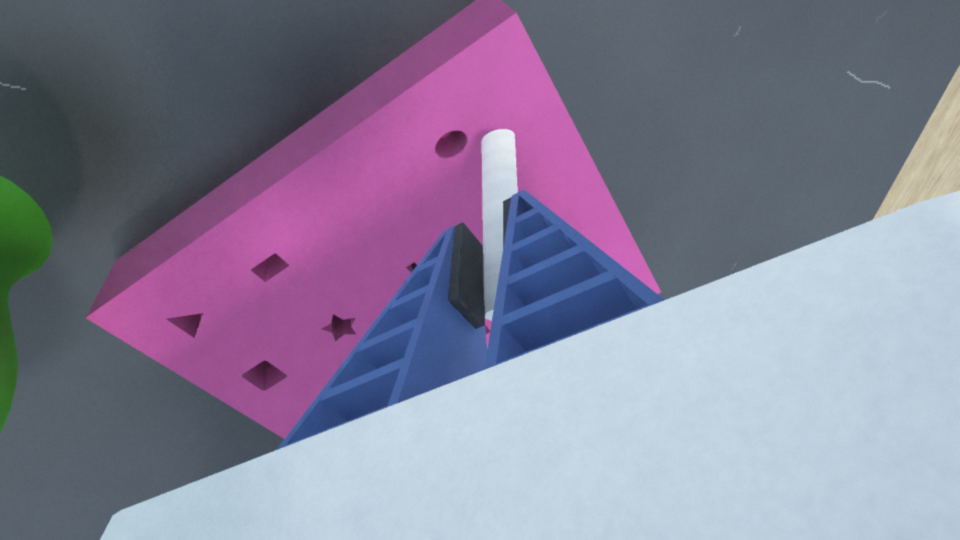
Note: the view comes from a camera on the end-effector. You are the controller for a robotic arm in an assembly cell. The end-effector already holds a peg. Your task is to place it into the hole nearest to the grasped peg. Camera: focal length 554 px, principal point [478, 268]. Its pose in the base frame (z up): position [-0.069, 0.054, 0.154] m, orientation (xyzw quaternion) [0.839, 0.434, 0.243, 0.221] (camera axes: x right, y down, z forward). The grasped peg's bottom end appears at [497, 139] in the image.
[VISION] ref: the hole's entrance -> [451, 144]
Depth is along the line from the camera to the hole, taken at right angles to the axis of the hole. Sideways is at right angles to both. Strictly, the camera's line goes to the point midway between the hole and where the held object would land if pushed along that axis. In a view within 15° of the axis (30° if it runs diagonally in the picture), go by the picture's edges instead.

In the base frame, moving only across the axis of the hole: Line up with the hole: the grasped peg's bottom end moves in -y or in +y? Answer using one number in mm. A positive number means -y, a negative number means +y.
11
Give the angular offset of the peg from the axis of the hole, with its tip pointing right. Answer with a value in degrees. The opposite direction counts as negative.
20.3
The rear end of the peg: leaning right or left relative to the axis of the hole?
left
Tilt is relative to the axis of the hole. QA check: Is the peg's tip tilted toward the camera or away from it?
The tip is tilted 18.3° toward the camera.
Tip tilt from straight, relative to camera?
18.3° toward the camera.
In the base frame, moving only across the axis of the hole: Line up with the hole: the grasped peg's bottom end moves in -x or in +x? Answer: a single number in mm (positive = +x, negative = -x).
-3
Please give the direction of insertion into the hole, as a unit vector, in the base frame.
[0.00, 0.00, -1.00]
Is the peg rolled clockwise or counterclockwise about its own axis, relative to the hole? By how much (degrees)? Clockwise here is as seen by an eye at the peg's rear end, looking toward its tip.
counterclockwise, 2.6°
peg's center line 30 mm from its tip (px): [501, 246]
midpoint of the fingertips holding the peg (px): [494, 226]
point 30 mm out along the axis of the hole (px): [476, 203]
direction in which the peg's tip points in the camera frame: [-0.01, -0.88, 0.48]
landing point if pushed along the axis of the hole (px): [491, 128]
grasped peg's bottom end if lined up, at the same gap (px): [456, 155]
